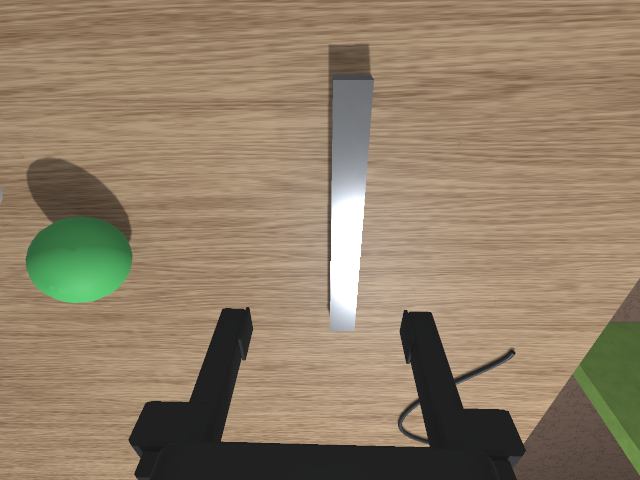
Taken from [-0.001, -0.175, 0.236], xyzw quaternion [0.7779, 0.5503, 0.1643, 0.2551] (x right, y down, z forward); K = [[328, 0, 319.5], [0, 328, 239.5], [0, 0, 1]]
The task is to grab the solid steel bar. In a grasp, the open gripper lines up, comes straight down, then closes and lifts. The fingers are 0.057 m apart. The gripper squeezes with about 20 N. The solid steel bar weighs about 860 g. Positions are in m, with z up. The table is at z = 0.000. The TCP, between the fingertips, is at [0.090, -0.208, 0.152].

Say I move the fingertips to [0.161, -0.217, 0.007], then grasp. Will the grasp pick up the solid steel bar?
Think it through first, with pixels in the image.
Open fingertips: [312, 243] and [378, 244]
Their height above the table: 0.007 m
Way in: clear.
The fingers overlap it by 0.013 m from their tips.
Width at the pads: 0.024 m
Once gripped, the pads press on it head-on.
Weight: about 860 g
Center of mass: [345, 230], 0.016 m horizontally from the middle of where it's gripped
The pads can hold that.
Answer: Yes
